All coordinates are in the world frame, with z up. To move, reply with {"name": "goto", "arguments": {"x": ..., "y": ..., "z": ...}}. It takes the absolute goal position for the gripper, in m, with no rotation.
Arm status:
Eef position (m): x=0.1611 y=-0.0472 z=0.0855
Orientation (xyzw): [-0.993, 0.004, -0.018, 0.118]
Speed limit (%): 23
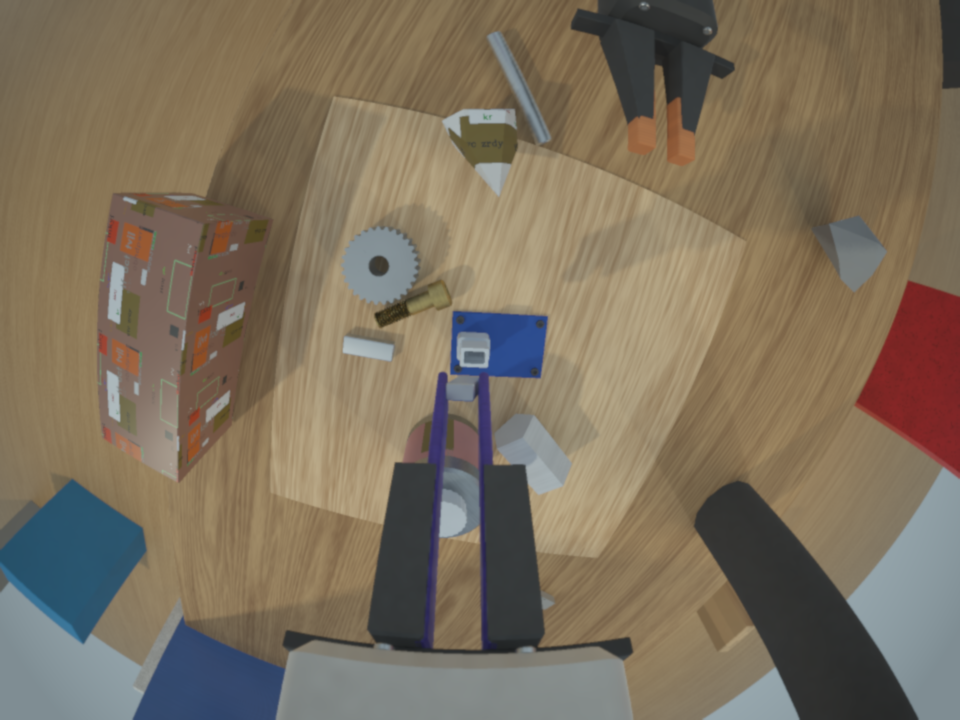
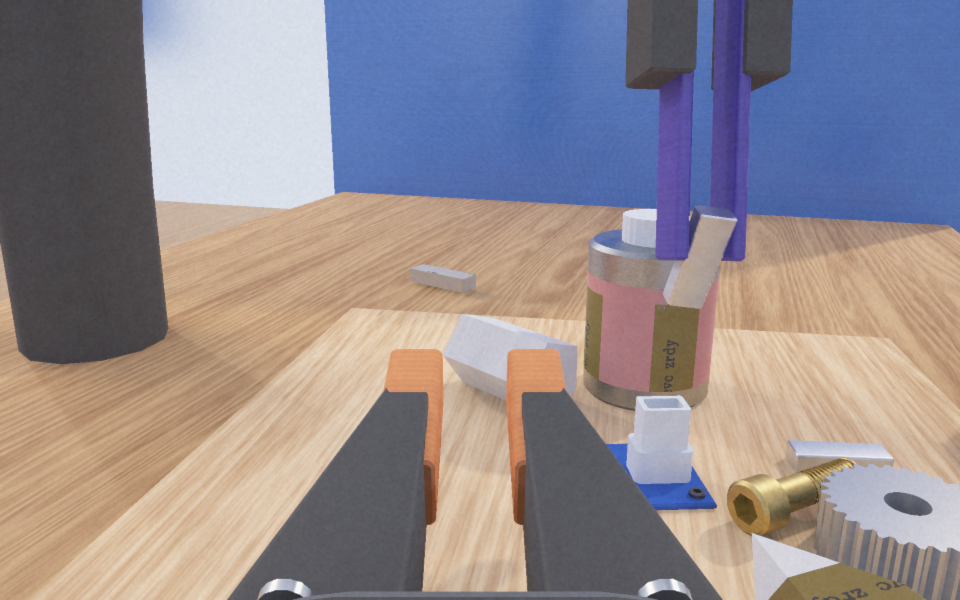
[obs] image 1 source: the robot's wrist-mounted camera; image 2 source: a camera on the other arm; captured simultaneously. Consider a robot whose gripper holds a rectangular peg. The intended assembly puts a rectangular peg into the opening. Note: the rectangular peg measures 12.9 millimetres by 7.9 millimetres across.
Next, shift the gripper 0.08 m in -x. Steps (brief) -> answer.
Now at x=0.1611 y=-0.0472 z=0.0855
Move by x=-0.0800 y=0.0000 z=0.0000
x: 0.1611 - 0.0800 = 0.0811
y: -0.0472 + 0.0000 = -0.0472
z: 0.0855 + 0.0000 = 0.0855
So: {"name": "goto", "arguments": {"x": 0.0811, "y": -0.0472, "z": 0.0855}}
